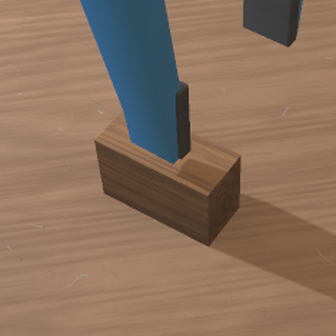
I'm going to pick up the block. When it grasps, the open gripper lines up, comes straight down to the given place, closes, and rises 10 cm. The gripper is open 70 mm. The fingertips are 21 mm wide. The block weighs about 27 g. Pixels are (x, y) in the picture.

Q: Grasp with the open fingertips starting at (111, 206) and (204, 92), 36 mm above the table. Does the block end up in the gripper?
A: No.
